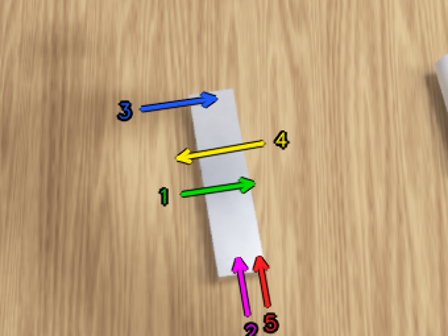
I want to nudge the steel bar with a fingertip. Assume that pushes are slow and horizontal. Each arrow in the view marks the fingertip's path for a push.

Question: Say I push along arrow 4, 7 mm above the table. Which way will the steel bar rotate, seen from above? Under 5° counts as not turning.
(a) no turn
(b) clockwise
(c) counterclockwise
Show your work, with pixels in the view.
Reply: The push goes from (262, 143) to (178, 158).
In the view, it goes mostly left.
The center of mass is at (225, 183).
The push's line passes above the center of mass.
Pushing left, above the center of mass, turns it counterclockwise.
Answer: c
